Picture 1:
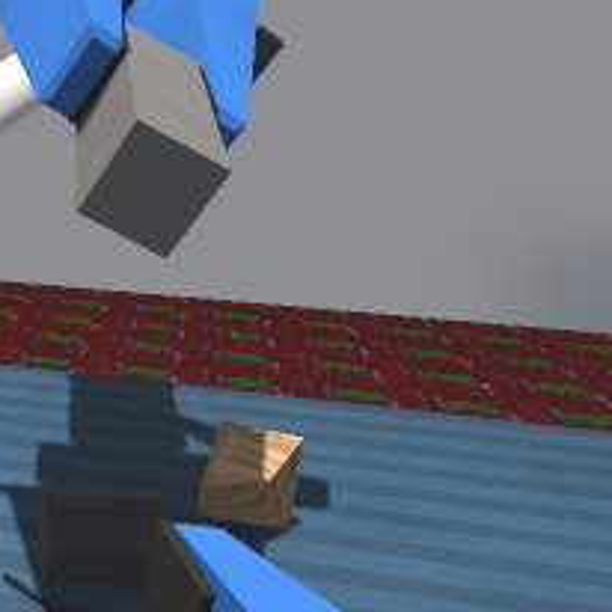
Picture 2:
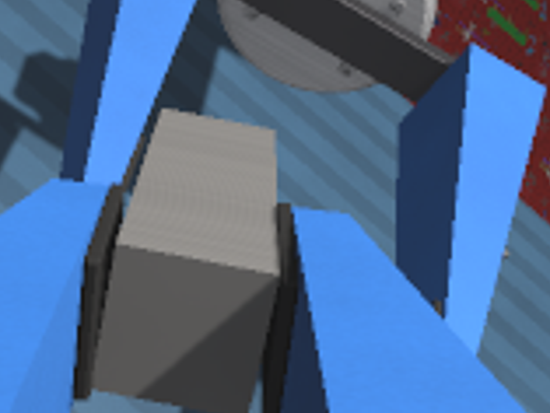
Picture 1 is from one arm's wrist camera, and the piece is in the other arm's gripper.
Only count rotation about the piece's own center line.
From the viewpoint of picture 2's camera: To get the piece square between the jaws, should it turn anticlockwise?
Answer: Yes
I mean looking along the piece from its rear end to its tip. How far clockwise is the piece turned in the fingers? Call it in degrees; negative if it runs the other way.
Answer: 4
